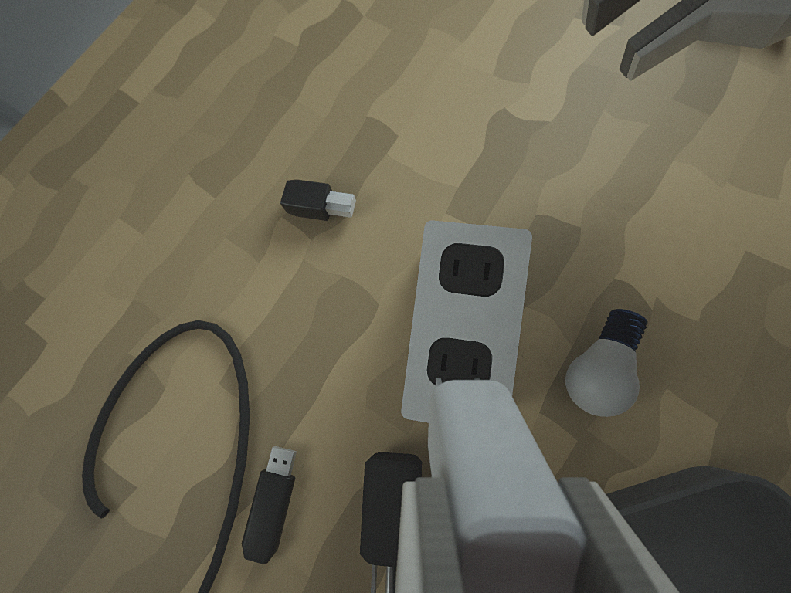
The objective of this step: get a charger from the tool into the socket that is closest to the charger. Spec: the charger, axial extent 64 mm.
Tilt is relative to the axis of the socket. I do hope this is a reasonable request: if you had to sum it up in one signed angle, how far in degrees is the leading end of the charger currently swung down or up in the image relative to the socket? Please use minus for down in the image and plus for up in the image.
+21°
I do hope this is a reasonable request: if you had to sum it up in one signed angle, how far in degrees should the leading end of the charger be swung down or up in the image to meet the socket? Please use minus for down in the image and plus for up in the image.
-21°
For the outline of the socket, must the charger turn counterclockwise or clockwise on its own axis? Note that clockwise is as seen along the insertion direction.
clockwise
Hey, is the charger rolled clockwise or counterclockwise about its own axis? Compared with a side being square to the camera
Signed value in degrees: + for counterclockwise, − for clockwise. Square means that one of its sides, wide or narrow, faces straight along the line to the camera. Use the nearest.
-18
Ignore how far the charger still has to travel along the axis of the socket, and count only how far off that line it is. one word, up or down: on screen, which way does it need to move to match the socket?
up
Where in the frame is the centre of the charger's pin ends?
(457, 385)
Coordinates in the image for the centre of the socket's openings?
(459, 364)
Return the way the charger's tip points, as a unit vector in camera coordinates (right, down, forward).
[0.00, -0.34, 0.94]
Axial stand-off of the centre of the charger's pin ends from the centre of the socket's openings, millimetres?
Hard to tell from nearly end-on: roughly 30 to 47 mm. A look from the side would settle it.
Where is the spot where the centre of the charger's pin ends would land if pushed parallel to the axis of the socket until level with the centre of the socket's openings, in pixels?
(454, 370)
